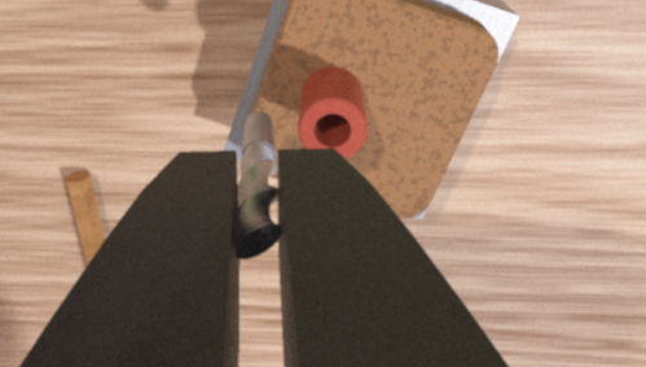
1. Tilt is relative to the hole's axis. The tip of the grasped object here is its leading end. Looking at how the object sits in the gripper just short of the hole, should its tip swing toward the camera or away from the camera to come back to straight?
Its tip should swing 14° toward the camera.
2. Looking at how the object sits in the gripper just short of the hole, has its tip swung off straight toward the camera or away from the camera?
Its tip has swung 14° away from the camera.
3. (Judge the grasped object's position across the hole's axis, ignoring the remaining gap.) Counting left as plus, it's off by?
15 mm
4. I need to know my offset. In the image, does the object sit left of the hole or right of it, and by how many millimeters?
Left of it, 15 mm
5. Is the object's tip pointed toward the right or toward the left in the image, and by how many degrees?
Toward the left, 4°
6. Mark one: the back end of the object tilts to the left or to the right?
right
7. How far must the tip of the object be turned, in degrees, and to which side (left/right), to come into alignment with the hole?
4 degrees, right
